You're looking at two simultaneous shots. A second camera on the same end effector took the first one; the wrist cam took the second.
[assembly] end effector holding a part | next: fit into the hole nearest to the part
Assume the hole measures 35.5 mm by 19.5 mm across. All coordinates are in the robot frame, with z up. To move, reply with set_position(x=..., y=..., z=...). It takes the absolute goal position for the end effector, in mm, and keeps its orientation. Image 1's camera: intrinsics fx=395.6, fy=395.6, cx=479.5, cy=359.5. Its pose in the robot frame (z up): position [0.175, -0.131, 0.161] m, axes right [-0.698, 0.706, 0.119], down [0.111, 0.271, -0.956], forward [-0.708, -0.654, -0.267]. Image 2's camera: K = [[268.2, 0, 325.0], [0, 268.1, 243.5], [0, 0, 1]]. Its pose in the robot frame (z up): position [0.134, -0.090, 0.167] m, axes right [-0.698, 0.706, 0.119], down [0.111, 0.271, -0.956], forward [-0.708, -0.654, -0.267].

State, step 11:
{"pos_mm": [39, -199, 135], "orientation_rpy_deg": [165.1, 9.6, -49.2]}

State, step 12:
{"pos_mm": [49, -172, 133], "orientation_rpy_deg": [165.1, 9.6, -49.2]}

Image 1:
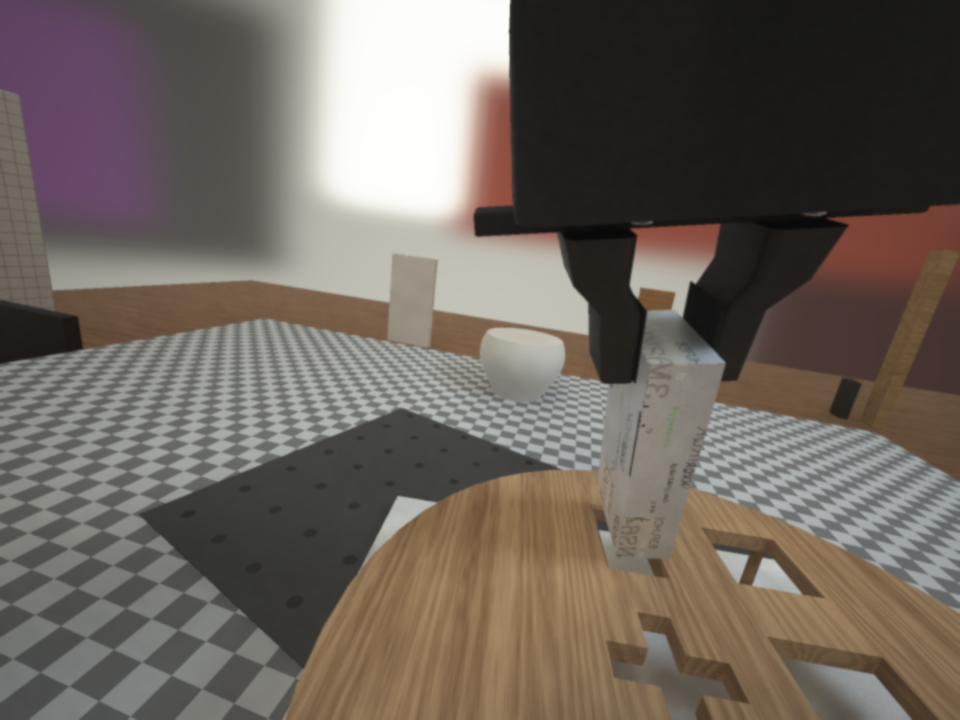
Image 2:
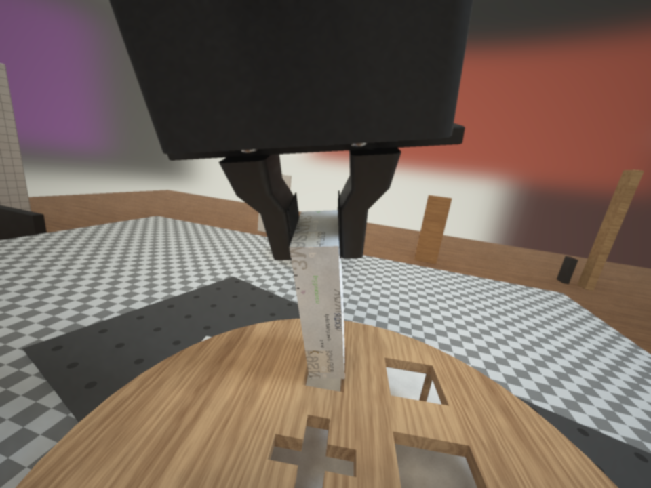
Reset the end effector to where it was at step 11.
set_position(x=39, y=-199, z=135)

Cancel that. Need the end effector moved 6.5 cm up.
set_position(x=49, y=-172, z=198)

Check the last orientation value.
[165.1, 9.6, -49.2]

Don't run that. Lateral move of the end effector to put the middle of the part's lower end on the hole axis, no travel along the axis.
set_position(x=49, y=-172, z=133)
